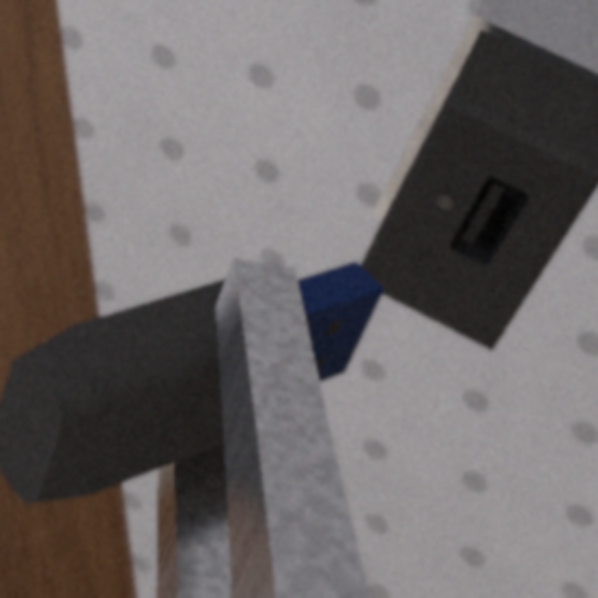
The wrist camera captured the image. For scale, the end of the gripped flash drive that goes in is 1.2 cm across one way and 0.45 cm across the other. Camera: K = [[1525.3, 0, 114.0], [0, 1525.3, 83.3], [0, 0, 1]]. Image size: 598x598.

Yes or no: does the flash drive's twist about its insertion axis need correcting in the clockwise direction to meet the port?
Yes

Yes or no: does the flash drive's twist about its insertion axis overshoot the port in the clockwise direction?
No

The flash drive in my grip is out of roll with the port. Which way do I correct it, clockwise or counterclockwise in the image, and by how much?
Clockwise, by 4°.

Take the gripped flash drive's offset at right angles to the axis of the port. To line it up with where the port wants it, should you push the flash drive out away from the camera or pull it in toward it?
Push out

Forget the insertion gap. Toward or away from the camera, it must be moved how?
Away from the camera

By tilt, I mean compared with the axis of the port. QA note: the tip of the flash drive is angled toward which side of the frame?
Right

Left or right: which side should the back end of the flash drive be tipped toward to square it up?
Right

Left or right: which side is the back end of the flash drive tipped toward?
Left

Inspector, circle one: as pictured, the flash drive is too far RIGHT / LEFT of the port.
Left

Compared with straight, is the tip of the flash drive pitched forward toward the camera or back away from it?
The tip is pitched back away from the camera.
